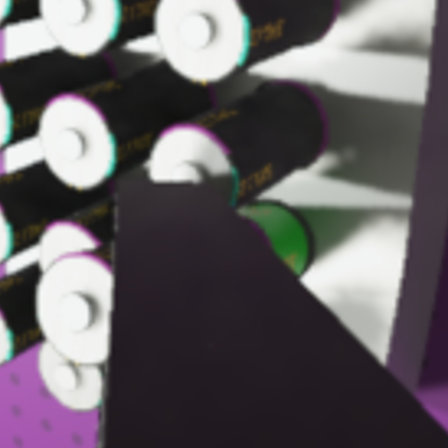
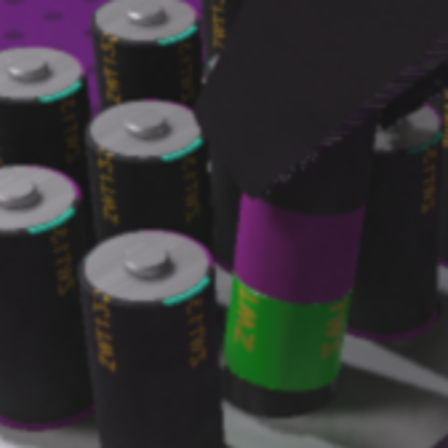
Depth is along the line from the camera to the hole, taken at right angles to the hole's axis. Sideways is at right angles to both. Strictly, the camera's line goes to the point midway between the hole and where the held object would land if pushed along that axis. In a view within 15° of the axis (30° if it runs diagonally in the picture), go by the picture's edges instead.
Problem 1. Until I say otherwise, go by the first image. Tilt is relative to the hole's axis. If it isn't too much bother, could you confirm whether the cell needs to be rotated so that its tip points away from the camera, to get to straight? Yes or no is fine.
No
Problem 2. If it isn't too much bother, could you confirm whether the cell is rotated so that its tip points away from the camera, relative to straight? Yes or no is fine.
Yes
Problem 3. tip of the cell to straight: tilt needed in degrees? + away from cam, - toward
-9°
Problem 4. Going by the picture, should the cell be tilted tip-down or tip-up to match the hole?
tip-up
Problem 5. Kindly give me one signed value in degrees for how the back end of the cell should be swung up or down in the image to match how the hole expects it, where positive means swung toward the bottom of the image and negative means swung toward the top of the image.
+8°
